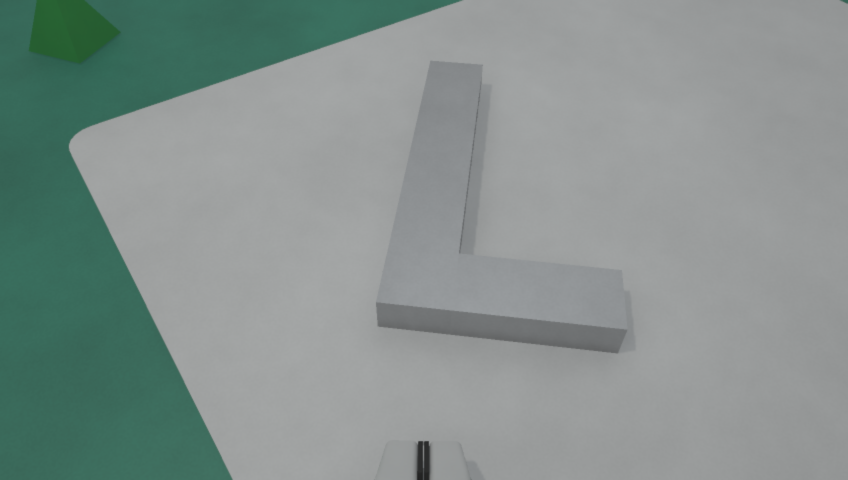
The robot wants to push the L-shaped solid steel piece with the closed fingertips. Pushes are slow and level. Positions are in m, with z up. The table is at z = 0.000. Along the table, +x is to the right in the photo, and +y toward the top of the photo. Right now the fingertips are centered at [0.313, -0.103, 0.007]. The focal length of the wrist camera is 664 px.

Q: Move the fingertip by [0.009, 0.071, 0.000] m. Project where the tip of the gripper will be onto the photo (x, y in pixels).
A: [451, 257]

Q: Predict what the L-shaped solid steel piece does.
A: It slides along with almost no turn.
